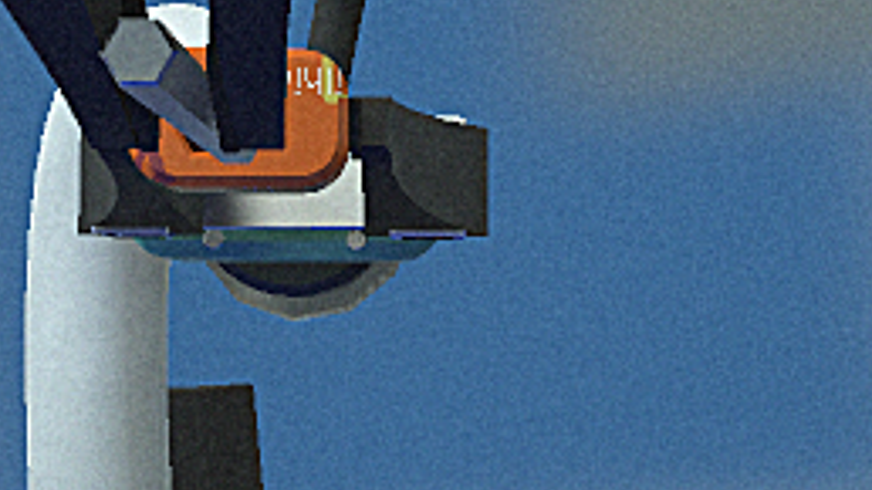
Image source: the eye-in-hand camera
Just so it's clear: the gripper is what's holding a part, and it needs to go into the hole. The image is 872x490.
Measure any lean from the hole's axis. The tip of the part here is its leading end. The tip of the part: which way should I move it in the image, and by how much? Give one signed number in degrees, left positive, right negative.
2°

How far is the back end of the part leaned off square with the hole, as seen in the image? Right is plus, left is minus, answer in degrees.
-2°

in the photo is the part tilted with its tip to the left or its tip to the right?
right

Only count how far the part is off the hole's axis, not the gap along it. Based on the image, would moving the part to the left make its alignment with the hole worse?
No

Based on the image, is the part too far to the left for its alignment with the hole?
No

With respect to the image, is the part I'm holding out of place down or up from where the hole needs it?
down

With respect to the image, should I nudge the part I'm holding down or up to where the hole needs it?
up
